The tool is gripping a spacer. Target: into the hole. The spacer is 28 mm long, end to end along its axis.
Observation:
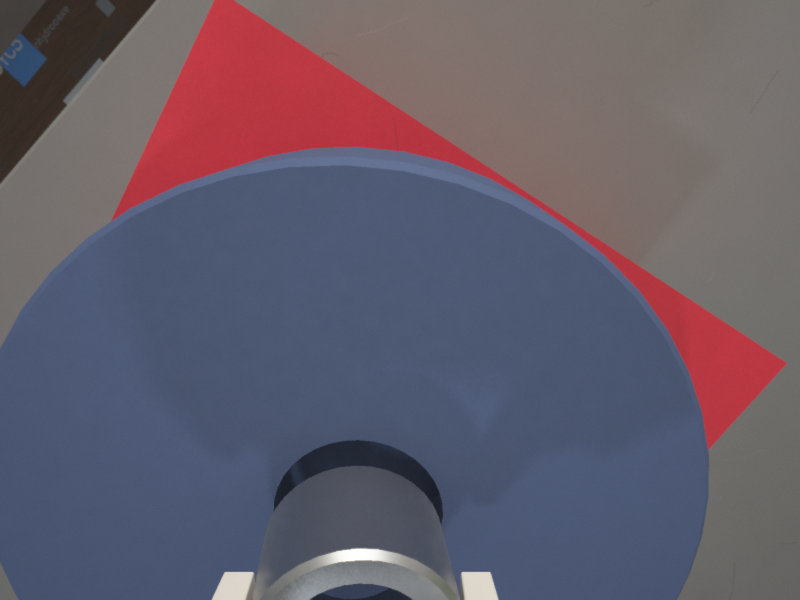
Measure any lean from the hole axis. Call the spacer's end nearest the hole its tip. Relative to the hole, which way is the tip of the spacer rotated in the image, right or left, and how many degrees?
Left, 4.9 degrees
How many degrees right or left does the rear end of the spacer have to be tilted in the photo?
4.9° left.
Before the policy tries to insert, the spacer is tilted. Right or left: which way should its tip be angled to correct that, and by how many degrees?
Right, 4.9 degrees
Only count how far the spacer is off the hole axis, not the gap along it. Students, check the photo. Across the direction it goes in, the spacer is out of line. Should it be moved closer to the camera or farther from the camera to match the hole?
Closer
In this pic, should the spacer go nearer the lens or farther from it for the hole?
Nearer
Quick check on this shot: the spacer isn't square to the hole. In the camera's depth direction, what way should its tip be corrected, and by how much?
Toward the camera, 4.9°
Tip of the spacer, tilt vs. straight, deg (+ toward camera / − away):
-4.9°
